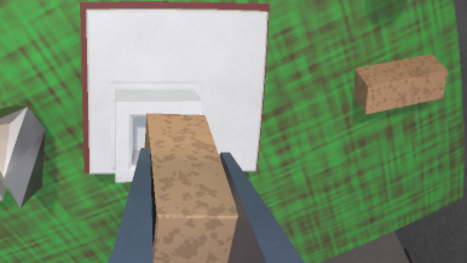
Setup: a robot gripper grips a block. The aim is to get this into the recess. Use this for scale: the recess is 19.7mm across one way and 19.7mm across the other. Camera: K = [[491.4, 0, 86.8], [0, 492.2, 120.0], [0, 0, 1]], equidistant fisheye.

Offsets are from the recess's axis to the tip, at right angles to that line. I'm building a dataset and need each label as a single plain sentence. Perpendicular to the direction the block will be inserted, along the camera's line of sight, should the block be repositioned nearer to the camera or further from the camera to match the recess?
It should be repositioned further from the camera.

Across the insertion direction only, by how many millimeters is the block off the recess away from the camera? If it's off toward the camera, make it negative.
-17 mm

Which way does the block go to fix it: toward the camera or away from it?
Away from the camera, 17 mm.

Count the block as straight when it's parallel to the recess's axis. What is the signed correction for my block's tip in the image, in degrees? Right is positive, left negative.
-4°

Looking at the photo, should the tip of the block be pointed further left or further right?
It should be pointed further left.

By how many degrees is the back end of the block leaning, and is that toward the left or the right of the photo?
4°, toward the left.

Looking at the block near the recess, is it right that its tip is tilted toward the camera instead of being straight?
Yes

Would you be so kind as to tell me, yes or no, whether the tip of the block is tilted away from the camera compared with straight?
No

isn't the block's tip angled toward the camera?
yes

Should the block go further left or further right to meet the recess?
left
